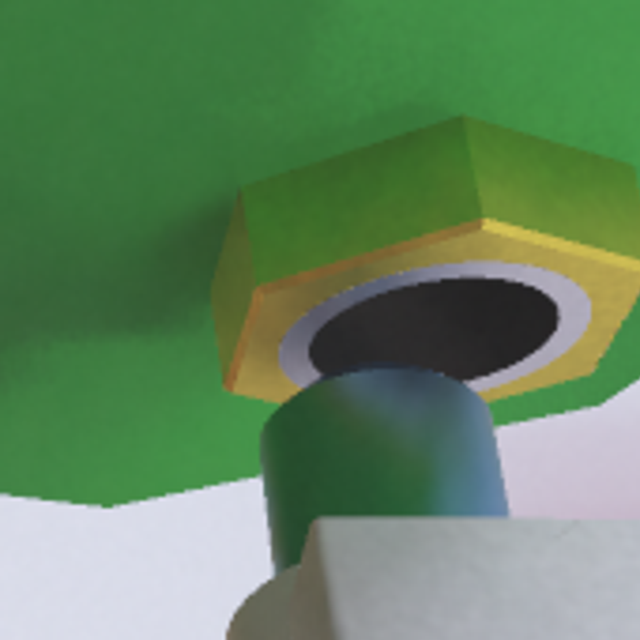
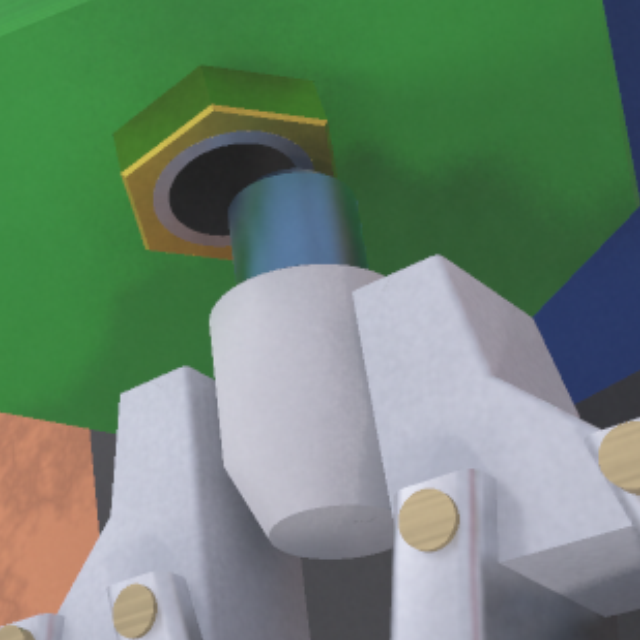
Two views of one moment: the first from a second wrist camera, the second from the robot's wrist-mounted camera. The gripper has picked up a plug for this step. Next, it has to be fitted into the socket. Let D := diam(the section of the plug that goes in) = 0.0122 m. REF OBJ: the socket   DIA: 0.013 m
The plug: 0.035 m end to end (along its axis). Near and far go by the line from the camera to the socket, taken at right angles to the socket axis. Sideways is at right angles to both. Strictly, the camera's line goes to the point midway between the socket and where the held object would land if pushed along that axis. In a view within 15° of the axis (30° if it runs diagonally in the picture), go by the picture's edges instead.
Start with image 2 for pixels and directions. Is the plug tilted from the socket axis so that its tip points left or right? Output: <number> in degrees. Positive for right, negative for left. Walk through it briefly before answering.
Tip at (289, 194)
30 mm back along its center line: (331, 476)
If it were straight, that would be at (368, 445)
The difference has a component of 44.8 px left
At about 12.23 px/mm, that's 44.8 / 12.23 = 3.7 mm
Its tail end leans asin(3.7 / 30) = 7° that way, so its tip points right
=> 7
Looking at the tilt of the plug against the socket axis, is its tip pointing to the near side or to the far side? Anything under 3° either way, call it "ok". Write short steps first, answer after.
Tip at (289, 194)
30 mm back along its center line: (331, 476)
If it were straight, that would be at (368, 445)
The difference has a component of 27.2 px to the far side
At about 6.63 px/mm, that's 27.2 / 6.63 = 4.1 mm
Its tail end leans asin(4.1 / 30) = 8° that way, so its tip points to the near side
=> Near side
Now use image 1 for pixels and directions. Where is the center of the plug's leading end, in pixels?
(370, 409)
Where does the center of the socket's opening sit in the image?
(432, 336)
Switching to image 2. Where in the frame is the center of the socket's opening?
(233, 190)
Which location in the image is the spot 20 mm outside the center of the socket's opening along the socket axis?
(276, 344)
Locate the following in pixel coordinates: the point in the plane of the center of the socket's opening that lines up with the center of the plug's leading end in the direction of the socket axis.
(284, 179)
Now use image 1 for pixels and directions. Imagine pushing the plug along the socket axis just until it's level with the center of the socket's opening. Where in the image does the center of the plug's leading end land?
(364, 374)
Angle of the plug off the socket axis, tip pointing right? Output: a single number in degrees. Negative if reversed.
1
